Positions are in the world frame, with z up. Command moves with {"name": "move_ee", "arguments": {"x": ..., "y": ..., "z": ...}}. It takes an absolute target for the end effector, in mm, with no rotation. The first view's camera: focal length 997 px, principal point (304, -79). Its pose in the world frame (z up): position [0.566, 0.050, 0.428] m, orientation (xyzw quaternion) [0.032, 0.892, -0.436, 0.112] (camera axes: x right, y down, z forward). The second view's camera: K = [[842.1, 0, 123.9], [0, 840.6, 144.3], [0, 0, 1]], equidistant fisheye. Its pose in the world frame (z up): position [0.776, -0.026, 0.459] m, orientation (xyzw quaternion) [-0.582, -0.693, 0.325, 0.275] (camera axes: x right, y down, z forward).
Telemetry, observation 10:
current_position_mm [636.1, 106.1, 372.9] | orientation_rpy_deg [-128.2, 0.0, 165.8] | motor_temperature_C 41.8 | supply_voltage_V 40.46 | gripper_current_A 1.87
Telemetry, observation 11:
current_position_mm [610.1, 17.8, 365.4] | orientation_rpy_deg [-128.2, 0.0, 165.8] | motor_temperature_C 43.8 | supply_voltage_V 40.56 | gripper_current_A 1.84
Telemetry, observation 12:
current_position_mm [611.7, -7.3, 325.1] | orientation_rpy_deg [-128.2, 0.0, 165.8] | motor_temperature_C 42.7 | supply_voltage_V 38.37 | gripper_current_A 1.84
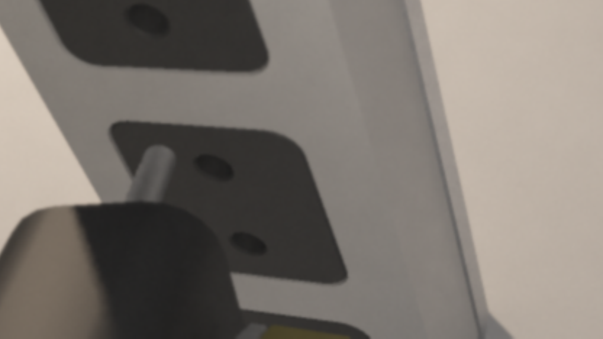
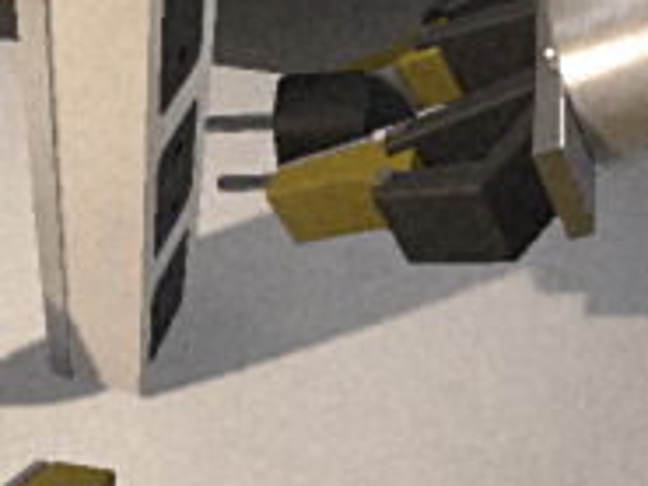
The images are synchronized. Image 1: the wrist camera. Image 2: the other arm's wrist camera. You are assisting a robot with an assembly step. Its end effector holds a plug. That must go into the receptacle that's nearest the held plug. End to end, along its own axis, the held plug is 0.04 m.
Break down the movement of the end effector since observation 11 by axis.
[1.6, -25.1, -40.3]
